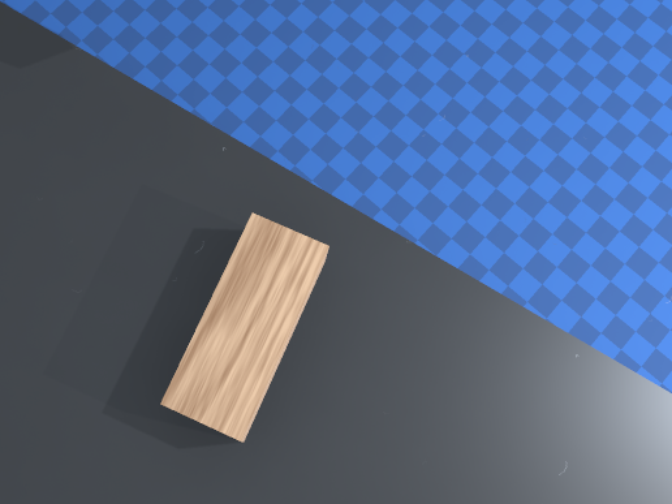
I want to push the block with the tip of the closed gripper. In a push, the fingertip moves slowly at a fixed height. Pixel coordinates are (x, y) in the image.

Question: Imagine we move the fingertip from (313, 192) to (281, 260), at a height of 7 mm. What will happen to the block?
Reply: It slides along with almost no turn.
